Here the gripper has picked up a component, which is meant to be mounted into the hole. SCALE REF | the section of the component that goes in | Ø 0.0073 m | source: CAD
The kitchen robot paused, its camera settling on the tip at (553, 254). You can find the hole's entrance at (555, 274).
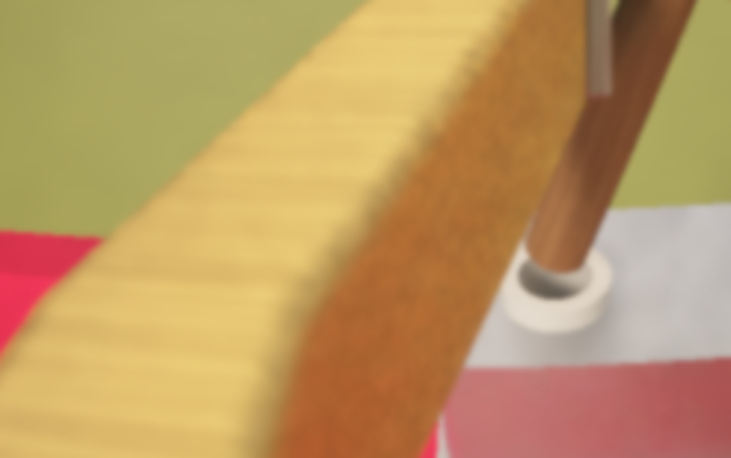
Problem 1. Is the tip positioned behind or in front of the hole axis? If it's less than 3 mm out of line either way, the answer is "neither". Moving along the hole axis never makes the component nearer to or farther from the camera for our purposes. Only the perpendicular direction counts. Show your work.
Tip at (553, 254), hole at (555, 274)
Gap along the axis ≈ 9.2 mm
Pushed straight in, it lands at (555, 310)
Its miss has a component of 36.1 px toward the viewer
Scale that way ≈ 5.55 px/mm
Offset = 36.1 / 5.55 = 6.5 mm
Final answer: in front
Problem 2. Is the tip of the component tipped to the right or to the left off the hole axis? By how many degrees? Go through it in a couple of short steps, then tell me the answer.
Tip at (553, 254)
30 mm back along its center line: (640, 41)
If it were straight, that would be at (548, 27)
The difference has a component of 92.4 px to the right
At about 10.02 px/mm, that's 92.4 / 10.02 = 9.2 mm
Its top leans asin(9.2 / 30) = 18° that way, so its tip points to the left
Final answer: left, 18°
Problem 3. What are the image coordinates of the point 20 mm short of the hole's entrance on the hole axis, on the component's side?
(551, 145)
